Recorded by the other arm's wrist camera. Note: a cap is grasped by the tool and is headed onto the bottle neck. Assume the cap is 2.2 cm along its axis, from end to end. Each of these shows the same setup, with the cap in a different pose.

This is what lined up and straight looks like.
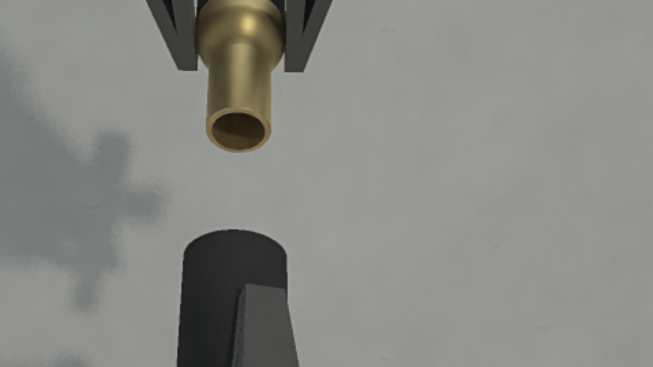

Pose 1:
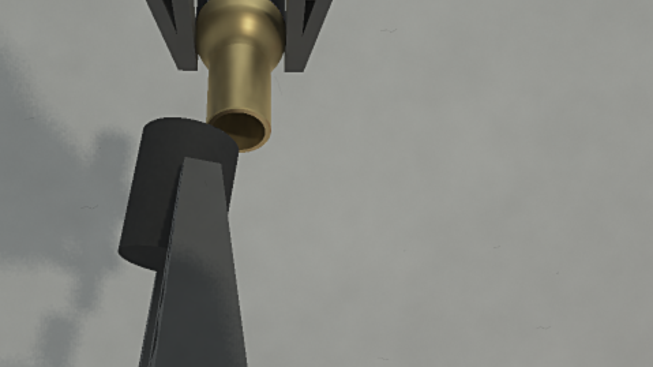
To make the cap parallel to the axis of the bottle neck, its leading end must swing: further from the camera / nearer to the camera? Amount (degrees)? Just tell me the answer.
further, 16°
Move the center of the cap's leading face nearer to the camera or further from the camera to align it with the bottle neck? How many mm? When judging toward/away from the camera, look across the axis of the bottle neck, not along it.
further, 2 mm
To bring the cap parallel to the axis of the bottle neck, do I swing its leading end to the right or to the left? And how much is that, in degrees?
left, 7°
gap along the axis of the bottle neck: 5 mm

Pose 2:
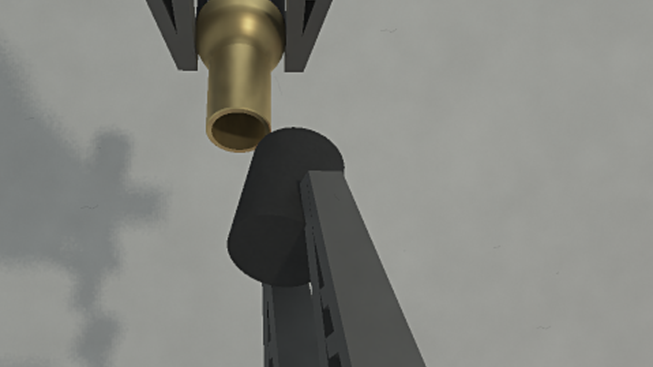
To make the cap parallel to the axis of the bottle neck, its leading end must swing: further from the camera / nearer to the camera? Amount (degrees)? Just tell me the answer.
nearer, 11°
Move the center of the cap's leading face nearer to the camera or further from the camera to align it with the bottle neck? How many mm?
nearer, 3 mm
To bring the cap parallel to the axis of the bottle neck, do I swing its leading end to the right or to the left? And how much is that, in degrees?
left, 11°
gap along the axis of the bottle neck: 5 mm

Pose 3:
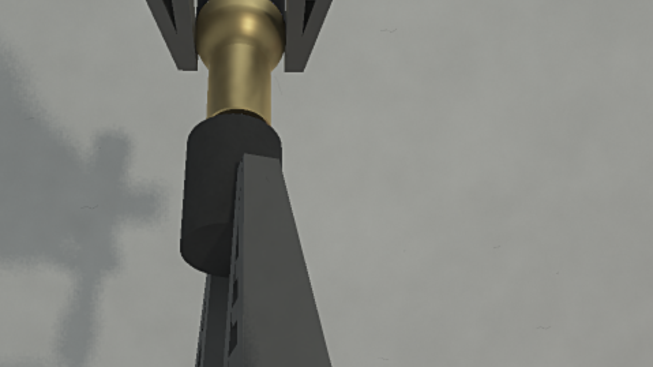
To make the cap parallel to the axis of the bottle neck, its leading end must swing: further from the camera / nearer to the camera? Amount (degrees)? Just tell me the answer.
0°
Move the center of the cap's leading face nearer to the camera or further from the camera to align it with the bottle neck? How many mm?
0 mm
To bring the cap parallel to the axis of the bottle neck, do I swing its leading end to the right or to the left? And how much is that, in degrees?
0°
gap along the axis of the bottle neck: 3 mm

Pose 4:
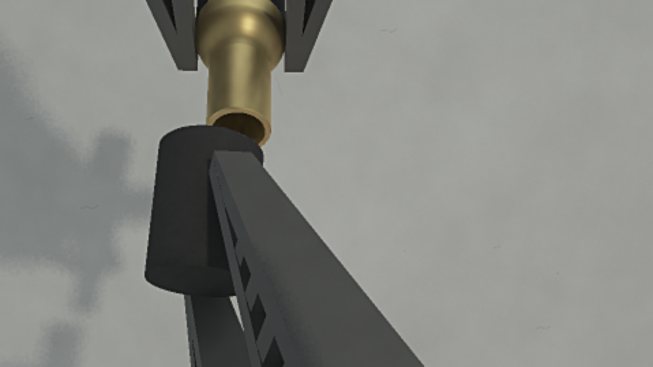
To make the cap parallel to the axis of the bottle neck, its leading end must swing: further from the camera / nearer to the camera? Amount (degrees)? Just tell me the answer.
further, 13°
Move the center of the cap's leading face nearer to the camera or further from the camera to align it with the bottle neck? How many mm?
further, 8 mm
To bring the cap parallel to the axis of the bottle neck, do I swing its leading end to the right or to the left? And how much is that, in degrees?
left, 3°
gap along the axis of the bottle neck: 12 mm

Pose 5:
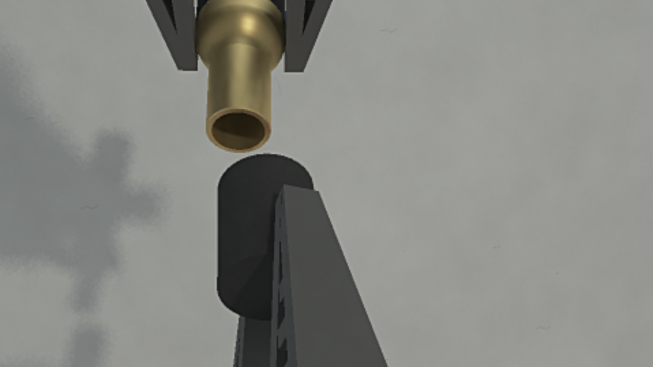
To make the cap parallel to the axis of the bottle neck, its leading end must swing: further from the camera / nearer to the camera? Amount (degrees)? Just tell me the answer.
nearer, 10°
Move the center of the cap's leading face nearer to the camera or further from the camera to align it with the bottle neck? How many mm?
nearer, 2 mm
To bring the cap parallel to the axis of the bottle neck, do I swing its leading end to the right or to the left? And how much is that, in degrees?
right, 2°
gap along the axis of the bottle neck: 12 mm
